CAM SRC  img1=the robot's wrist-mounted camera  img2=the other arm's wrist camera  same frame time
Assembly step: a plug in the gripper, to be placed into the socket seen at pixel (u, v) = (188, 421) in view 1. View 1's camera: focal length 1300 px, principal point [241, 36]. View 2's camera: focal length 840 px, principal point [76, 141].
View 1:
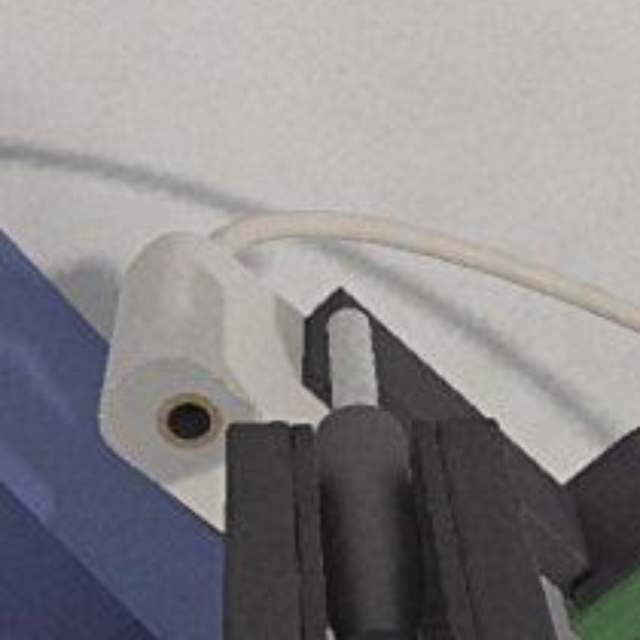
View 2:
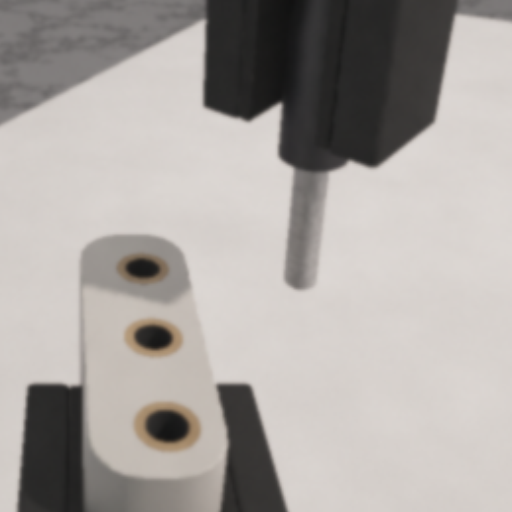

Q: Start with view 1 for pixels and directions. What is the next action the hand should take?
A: Move the plug 16.0 mm left and 11.1 mm to the far side. Then guide it straight in.
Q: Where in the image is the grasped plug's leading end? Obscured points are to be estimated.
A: [348, 322]
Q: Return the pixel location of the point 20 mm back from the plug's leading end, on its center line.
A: [360, 458]
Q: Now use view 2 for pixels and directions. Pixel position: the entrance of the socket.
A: [142, 268]
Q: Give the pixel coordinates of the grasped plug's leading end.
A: [299, 283]
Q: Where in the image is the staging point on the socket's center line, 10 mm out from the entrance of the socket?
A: [145, 200]
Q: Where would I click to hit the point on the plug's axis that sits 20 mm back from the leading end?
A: [314, 139]
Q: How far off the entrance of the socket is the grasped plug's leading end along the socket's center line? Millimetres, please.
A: 0.2 mm
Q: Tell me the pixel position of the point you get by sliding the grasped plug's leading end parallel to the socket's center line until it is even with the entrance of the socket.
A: [299, 284]
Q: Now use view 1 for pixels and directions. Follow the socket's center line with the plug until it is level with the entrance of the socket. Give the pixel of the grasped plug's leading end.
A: [348, 322]
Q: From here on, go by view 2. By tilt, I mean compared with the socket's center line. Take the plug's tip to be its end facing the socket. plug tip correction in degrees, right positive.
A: -1.9
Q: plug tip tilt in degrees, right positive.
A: 1.9
